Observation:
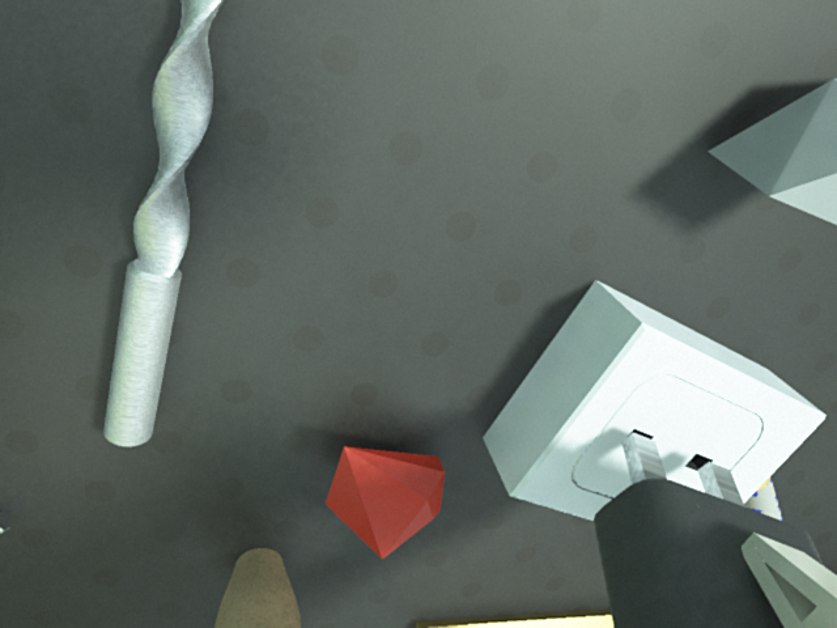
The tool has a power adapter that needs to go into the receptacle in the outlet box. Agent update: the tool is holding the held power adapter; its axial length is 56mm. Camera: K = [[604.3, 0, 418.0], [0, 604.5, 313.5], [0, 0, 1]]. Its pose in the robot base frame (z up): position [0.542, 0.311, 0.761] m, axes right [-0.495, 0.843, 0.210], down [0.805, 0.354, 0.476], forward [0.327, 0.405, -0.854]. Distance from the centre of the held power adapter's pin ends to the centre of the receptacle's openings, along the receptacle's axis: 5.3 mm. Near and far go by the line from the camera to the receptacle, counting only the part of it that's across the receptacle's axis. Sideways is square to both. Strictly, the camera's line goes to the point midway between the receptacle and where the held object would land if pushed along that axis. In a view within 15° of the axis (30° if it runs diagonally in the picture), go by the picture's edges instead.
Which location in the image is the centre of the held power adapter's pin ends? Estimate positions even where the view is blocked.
(676, 454)
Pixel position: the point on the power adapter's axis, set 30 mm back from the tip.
(718, 581)
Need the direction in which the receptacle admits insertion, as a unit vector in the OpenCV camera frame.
[-0.21, -0.48, 0.85]
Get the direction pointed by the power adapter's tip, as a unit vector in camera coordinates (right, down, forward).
[0.05, -0.65, 0.76]
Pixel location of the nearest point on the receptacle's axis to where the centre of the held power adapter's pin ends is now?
(682, 466)
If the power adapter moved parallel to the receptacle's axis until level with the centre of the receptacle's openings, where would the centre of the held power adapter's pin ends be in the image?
(663, 439)
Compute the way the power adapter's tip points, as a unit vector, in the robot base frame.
[-0.30, 0.12, -0.95]
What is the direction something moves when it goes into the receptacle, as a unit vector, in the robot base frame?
[0.00, 0.00, -1.00]
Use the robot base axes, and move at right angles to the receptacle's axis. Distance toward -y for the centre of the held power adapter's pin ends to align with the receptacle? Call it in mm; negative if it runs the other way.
-4.5
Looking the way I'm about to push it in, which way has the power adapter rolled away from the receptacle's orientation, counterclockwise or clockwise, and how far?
Counterclockwise, 6°.
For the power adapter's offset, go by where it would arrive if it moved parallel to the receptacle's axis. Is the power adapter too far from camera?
No
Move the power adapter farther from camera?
Yes
